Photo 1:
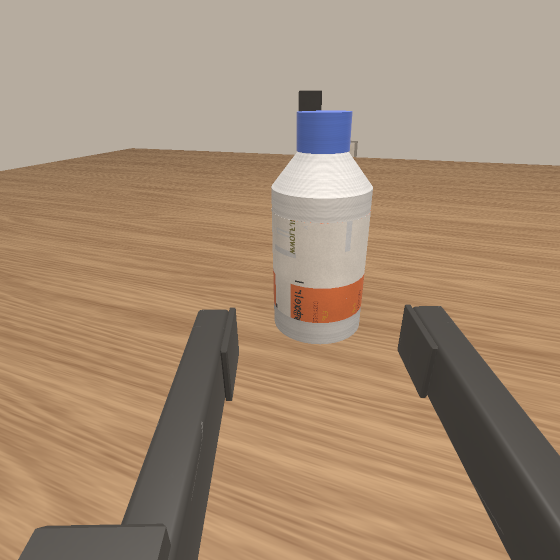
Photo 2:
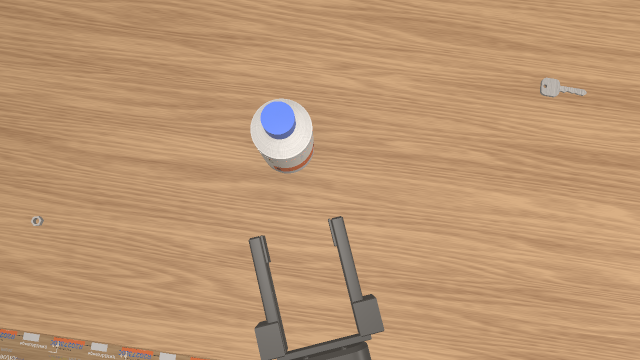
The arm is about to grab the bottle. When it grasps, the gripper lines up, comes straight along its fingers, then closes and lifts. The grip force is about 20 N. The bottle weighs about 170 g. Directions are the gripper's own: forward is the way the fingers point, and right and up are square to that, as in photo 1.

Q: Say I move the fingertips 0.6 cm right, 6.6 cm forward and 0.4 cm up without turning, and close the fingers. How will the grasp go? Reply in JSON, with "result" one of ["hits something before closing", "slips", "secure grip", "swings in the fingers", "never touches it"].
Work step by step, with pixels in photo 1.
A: Open fingertips: [260, 253] and [375, 251]
Their height above the table: 5.6 cm
Way in: clear.
The fingers overlap it by 0.7 cm from their tips.
They meet a corner or a slope.
That's too steep for friction to hold.
Answer: {"result": "slips"}
